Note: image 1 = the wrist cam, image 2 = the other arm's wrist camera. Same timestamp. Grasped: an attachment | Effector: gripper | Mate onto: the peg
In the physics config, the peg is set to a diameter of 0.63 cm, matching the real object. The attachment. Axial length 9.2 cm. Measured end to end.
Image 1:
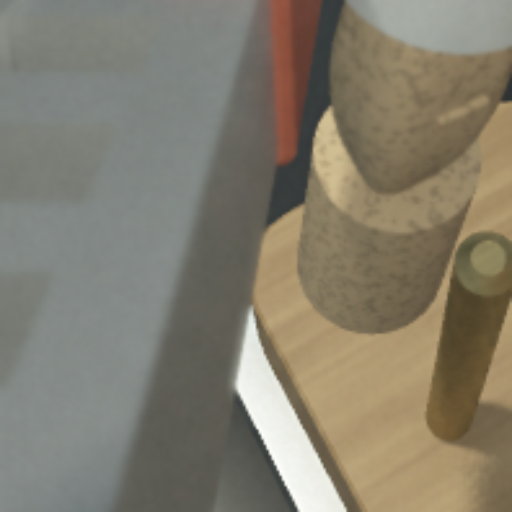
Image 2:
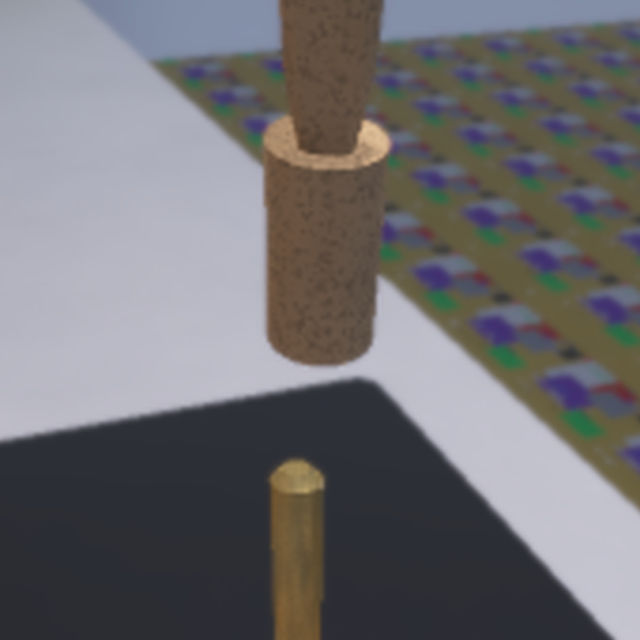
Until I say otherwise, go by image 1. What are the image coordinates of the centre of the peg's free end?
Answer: (488, 258)

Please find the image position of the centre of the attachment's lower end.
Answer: (370, 263)

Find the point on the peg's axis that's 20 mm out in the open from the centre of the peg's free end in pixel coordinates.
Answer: (508, 178)

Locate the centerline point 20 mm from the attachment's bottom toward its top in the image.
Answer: (397, 156)

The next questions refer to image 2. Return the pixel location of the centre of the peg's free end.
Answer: (296, 467)

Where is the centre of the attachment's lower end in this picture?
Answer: (319, 337)

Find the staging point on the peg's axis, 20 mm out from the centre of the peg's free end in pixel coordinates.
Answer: (295, 287)

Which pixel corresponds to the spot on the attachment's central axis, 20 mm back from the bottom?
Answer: (326, 145)

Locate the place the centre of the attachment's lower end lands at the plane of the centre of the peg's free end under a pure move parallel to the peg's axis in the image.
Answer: (318, 418)

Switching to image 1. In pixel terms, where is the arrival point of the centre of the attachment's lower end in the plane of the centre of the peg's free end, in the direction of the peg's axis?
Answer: (369, 298)

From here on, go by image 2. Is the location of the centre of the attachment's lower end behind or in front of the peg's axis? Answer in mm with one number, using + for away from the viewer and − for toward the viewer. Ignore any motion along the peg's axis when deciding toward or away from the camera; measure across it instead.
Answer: +11

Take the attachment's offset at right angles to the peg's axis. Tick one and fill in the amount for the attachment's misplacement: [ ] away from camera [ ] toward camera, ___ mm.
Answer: Away from camera, 11 mm

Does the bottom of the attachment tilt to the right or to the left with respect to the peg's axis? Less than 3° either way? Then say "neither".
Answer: neither

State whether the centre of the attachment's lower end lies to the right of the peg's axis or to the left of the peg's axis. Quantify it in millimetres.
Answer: 3 mm right

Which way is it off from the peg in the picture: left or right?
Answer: Right

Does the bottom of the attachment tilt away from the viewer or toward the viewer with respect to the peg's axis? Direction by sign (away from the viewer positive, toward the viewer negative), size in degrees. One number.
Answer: +7

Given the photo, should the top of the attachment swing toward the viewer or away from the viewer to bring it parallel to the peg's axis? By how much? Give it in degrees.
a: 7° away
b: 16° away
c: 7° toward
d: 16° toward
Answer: a
